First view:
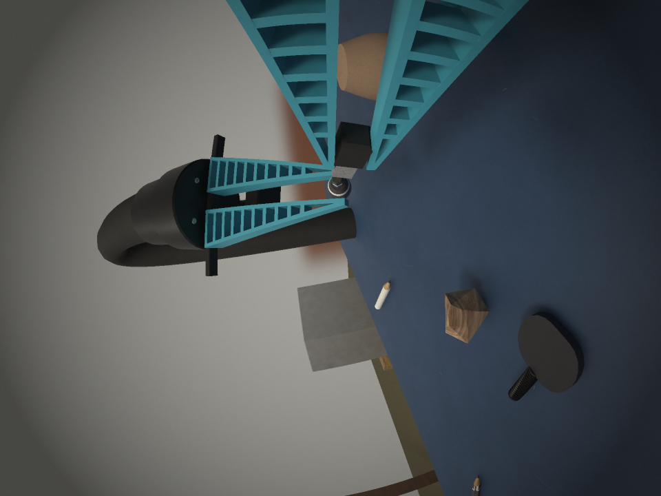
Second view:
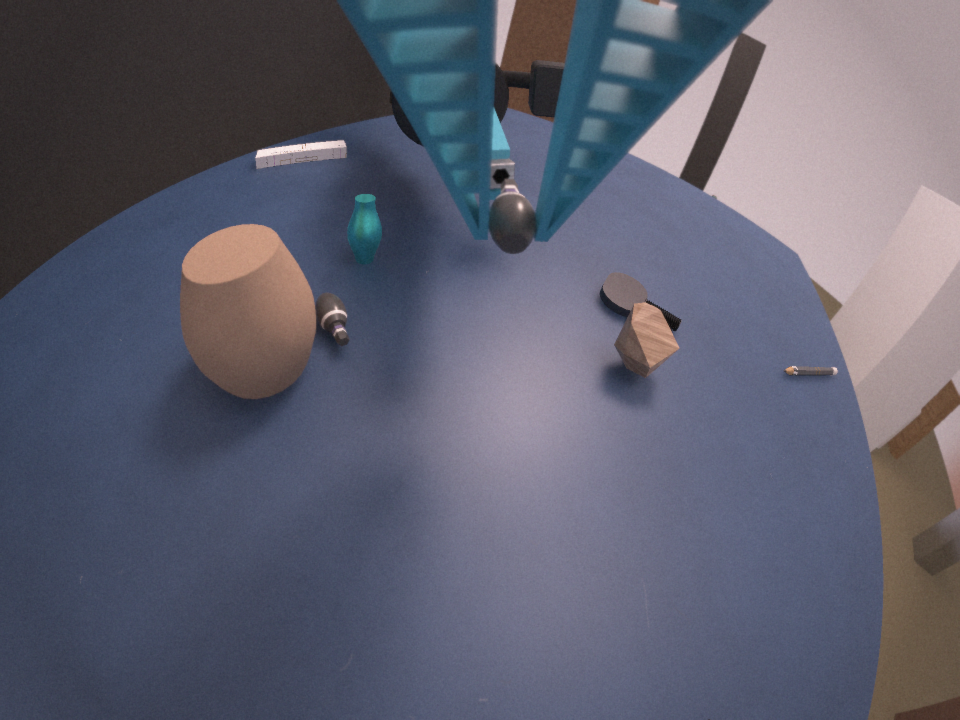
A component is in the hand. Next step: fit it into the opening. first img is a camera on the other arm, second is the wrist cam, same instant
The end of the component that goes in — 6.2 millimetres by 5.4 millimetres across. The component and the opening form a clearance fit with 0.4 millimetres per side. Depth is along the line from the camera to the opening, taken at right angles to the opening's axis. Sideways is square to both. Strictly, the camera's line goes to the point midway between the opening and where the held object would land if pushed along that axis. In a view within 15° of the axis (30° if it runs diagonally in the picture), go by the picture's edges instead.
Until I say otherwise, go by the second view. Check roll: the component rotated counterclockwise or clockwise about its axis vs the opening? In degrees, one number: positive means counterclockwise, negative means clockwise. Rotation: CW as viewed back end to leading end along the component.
2
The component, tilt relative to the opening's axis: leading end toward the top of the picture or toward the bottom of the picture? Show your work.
Leading end at (509, 184)
30 mm back along its center line: (513, 238)
If it were straight, that would be at (537, 213)
The difference has a component of 26.9 px toward the bottom of the picture
At about 3.03 px/mm, that's 26.9 / 3.03 = 8.9 mm
Its back end leans asin(8.9 / 30) = 17° that way, so its leading end points toward the top of the picture
Answer: up
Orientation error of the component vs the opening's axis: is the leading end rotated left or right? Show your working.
Leading end at (509, 184)
30 mm back along its center line: (513, 238)
If it were straight, that would be at (537, 213)
The difference has a component of 20.6 px left
At about 3.18 px/mm, that's 20.6 / 3.18 = 6.5 mm
Its back end leans asin(6.5 / 30) = 13° that way, so its leading end points right
Answer: right
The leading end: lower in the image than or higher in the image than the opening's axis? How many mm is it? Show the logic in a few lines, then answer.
Leading end at (509, 184), opening at (501, 176)
Gap along the axis ≈ 11.1 mm
Pushed straight in, it lands at (501, 176)
Its miss has a component of 0.0 px toward the top of the picture
Scale that way ≈ 2.41 px/mm
Offset = 0.0 / 2.41 = 0.0 mm
Answer: 0.0 mm
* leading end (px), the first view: (336, 178)
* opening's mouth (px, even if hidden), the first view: (341, 168)
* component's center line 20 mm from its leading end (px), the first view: (339, 187)
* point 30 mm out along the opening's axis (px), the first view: (330, 193)
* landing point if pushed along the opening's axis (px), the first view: (341, 168)
